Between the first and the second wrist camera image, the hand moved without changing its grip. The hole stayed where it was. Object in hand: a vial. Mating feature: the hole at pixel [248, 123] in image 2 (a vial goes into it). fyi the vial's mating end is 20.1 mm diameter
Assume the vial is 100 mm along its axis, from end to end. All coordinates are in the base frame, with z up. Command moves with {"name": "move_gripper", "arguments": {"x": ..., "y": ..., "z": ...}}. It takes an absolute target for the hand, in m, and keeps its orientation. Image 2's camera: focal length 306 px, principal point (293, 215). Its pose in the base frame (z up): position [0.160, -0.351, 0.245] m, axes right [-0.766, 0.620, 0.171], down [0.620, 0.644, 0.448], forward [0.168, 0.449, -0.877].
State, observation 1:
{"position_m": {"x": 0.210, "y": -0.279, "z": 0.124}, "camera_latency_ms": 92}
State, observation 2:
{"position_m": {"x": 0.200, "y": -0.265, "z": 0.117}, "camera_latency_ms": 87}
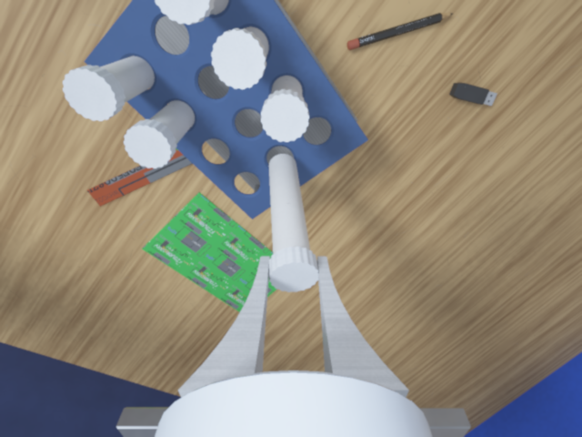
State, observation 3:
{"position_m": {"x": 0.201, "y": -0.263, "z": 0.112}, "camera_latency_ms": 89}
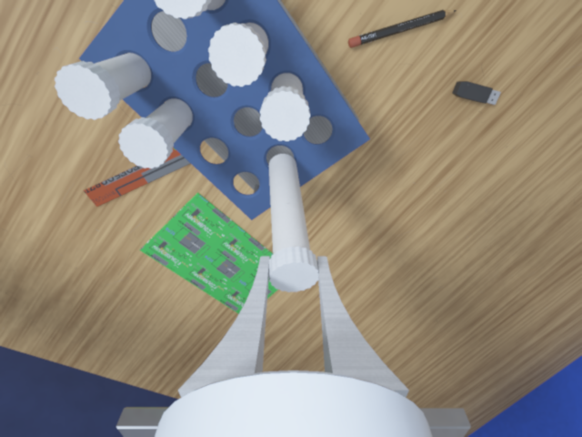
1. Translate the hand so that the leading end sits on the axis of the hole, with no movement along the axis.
{"name": "move_gripper", "arguments": {"x": 0.201, "y": -0.301, "z": 0.112}}
